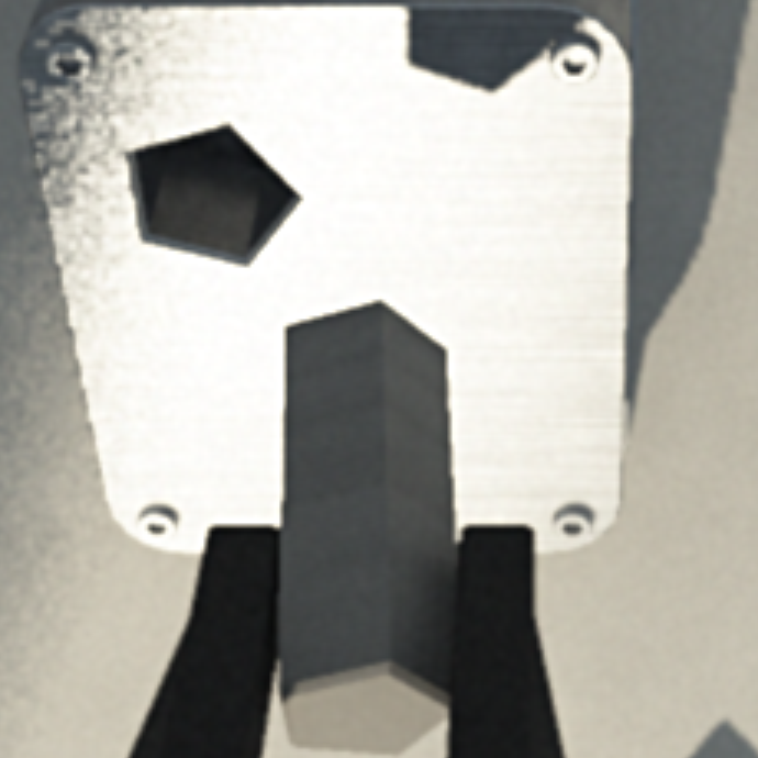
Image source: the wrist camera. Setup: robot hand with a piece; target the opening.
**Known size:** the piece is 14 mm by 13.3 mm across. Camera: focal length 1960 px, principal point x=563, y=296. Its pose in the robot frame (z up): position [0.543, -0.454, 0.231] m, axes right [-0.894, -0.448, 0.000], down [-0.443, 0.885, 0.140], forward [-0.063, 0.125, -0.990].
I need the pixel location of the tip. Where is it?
x=360, y=347
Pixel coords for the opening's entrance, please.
x=209, y=197
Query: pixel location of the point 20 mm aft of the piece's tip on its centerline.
x=362, y=547
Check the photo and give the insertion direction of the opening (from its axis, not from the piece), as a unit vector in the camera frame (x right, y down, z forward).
[0.00, -0.63, 0.77]
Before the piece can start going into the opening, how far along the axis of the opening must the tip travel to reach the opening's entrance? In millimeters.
27 mm
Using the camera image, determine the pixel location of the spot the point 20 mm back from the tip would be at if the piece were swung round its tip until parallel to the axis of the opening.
x=339, y=517
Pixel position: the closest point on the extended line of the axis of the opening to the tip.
x=165, y=385
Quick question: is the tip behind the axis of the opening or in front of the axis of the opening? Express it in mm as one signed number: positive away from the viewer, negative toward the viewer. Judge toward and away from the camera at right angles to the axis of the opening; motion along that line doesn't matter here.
-8
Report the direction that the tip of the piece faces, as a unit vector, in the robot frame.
[0.37, -0.56, -0.74]
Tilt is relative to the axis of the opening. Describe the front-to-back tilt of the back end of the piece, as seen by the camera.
Leaning away from the camera
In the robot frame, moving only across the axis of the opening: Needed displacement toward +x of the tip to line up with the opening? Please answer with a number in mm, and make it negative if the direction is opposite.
14
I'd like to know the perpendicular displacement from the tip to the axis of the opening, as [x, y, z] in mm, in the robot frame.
[13.6, 10.9, -2.2]
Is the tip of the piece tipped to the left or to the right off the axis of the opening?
left
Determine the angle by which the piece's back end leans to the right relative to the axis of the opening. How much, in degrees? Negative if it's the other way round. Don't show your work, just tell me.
7
